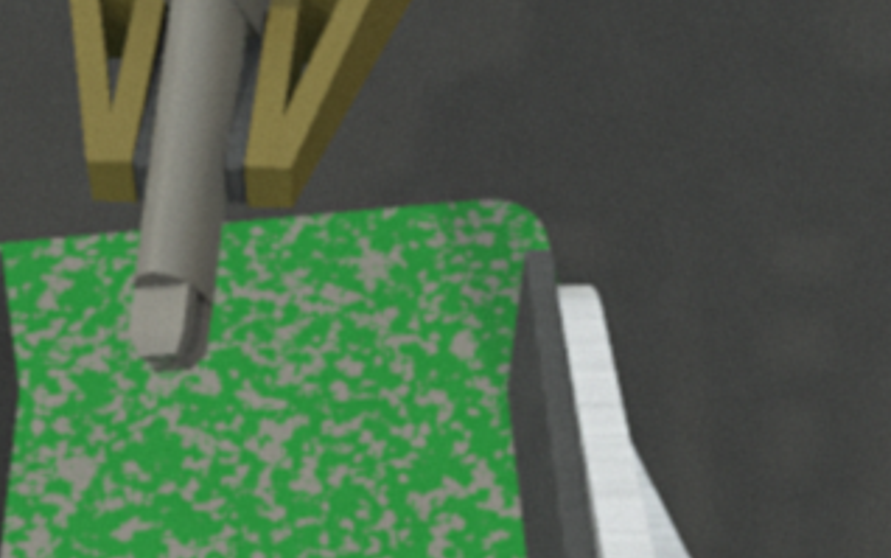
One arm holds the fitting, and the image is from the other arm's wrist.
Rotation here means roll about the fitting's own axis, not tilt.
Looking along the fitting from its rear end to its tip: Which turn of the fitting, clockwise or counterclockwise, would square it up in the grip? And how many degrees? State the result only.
counterclockwise, 17°
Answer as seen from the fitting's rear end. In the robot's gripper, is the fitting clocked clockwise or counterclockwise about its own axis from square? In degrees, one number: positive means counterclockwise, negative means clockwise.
-17
